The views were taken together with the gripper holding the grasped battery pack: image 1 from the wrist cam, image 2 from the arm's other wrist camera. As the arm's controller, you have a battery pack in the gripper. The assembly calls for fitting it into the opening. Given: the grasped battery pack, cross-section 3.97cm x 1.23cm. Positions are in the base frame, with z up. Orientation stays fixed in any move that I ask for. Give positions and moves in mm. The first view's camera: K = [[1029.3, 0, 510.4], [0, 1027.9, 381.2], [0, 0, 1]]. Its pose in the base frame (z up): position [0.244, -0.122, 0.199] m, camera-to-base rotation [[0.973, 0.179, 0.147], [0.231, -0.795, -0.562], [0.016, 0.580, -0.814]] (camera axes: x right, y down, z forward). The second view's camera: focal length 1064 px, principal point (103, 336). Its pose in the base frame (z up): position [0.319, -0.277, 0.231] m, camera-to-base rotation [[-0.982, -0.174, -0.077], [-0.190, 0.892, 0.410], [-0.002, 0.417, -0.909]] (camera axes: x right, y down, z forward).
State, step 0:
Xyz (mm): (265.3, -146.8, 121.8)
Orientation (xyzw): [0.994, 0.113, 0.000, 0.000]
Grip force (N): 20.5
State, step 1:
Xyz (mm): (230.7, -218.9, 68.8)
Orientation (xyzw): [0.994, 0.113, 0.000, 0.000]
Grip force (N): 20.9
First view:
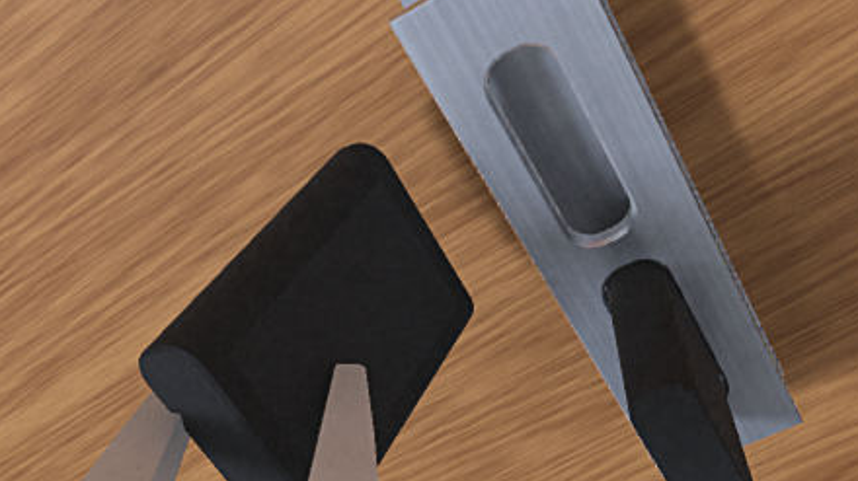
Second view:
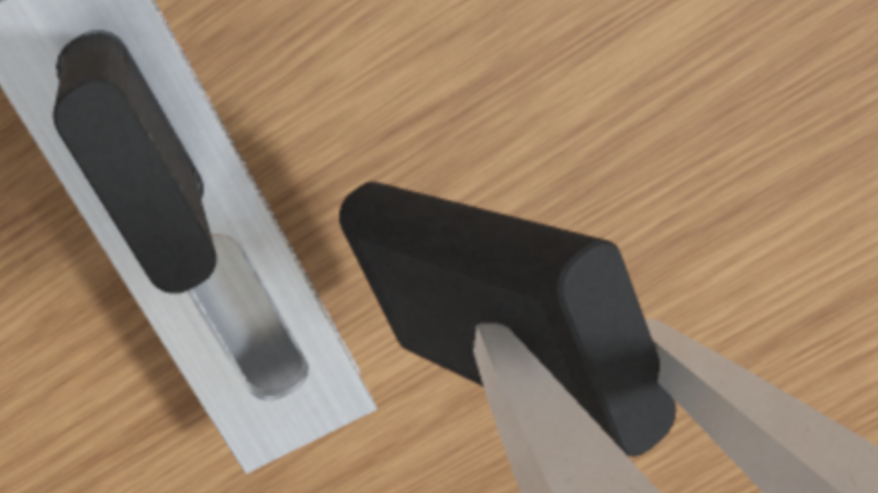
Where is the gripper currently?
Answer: (230.7, -218.9, 68.8)
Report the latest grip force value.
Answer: 20.9 N
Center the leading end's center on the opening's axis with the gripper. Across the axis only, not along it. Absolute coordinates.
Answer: (255.6, -199.1, 68.8)
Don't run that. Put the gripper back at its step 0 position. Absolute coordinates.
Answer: (265.3, -146.8, 121.8)
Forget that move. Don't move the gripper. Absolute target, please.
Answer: (230.7, -218.9, 68.8)
